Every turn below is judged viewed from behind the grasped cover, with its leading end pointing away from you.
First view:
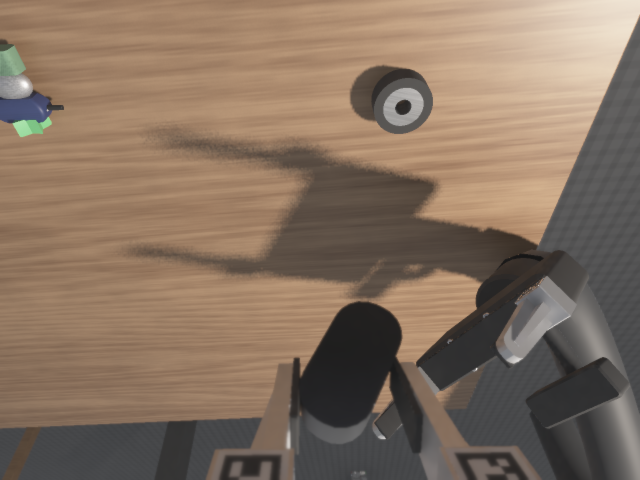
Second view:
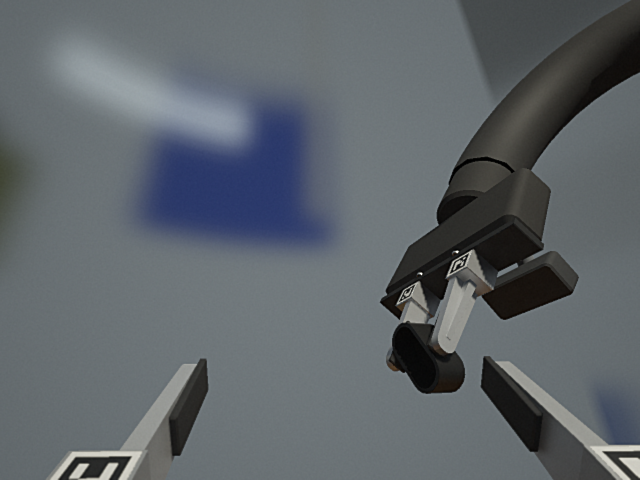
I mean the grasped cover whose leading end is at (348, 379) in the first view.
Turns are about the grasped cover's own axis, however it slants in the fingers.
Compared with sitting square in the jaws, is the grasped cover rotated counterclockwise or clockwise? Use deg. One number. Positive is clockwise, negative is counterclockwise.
30
